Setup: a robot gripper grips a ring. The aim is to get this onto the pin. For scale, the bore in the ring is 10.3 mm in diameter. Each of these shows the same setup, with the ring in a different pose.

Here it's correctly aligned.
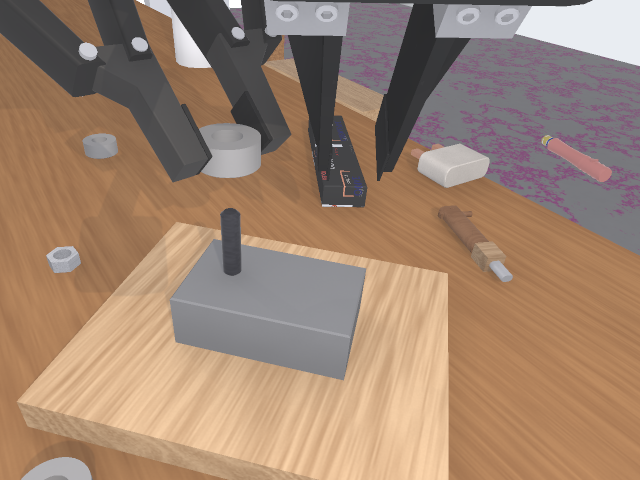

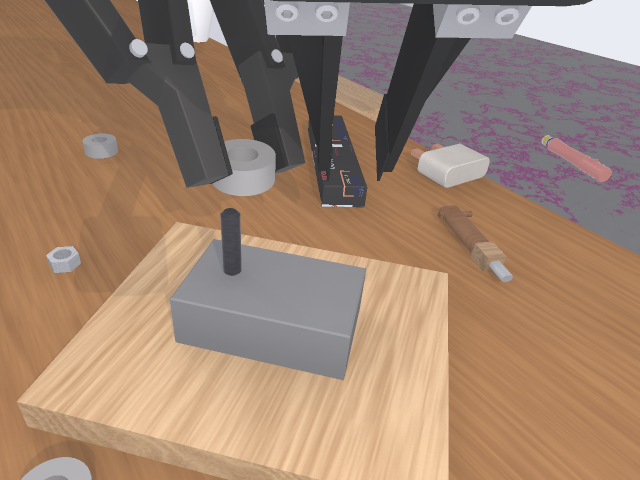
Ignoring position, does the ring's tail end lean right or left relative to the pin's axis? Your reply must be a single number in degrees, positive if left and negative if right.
-0.1
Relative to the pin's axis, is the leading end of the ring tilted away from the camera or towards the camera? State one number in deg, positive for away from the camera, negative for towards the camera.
+3.8
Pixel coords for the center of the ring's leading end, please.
(243, 179)

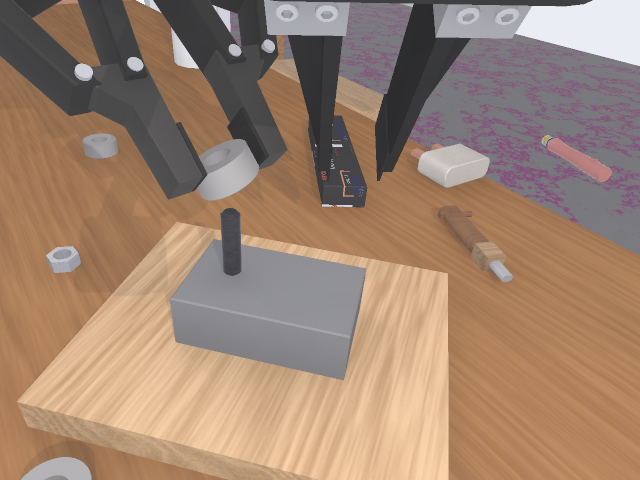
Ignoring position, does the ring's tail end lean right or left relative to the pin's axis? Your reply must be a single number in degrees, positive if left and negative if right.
+26.4
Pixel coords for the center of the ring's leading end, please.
(230, 181)

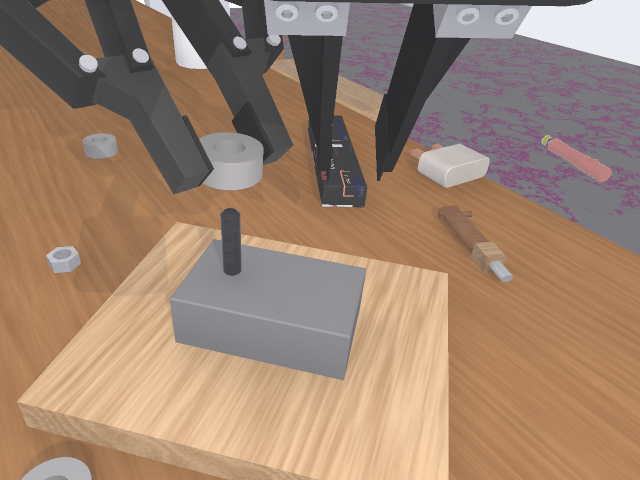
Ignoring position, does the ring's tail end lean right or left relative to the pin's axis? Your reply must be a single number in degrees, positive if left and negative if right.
-2.1
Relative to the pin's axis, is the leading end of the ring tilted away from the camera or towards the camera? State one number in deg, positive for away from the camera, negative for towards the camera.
+2.0
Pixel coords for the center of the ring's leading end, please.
(229, 173)

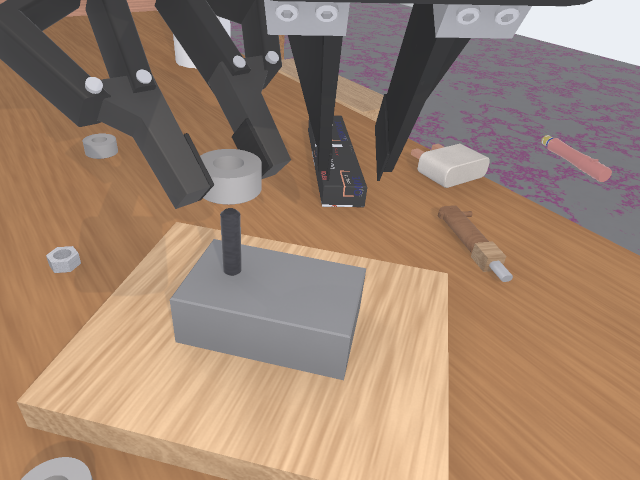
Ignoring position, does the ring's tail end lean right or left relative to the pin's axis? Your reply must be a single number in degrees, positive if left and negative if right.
+0.1
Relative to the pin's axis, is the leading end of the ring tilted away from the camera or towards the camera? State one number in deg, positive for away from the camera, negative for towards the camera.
+0.1
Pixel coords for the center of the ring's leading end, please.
(229, 188)

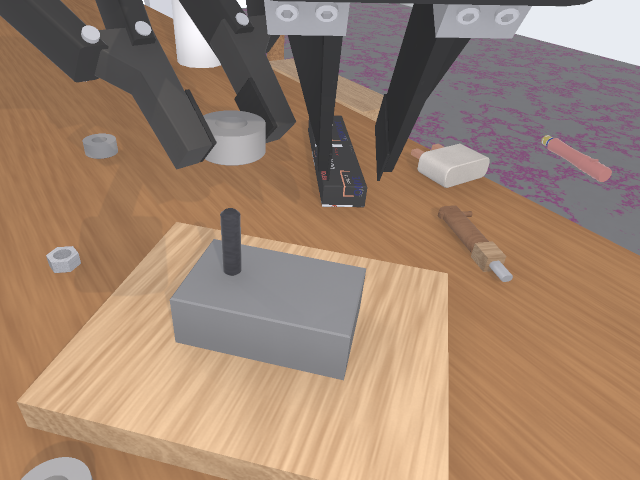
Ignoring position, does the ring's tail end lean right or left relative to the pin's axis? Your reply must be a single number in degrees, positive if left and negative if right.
+0.5
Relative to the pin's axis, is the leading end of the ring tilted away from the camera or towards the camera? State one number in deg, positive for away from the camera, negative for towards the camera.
+0.3
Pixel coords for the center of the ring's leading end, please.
(232, 150)

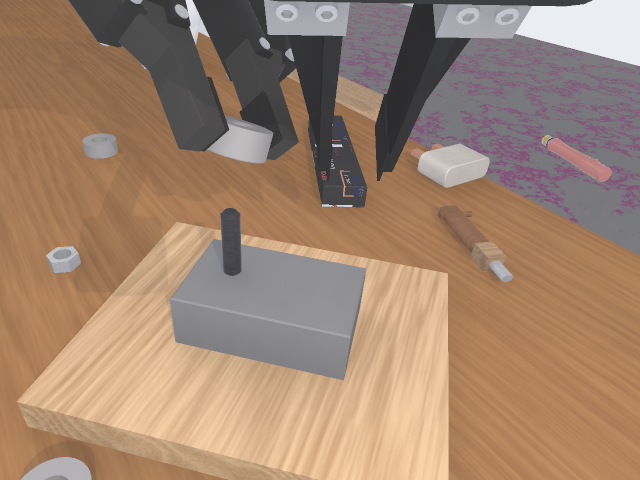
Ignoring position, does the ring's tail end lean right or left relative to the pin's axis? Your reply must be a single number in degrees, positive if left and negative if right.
-15.9
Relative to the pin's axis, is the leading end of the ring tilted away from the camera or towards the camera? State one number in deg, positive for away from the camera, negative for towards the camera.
-14.4
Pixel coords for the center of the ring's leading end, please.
(233, 152)

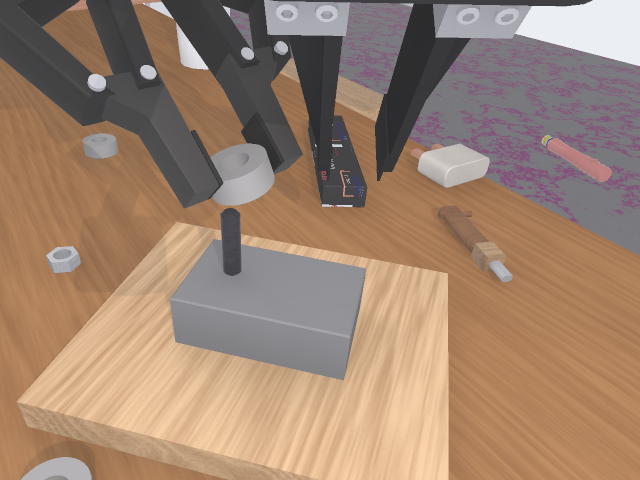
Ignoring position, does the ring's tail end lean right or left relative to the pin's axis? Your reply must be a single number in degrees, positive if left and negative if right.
+17.3
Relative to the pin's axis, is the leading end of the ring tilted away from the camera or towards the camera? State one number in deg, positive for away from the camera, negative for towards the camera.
+2.8
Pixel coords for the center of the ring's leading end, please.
(243, 186)
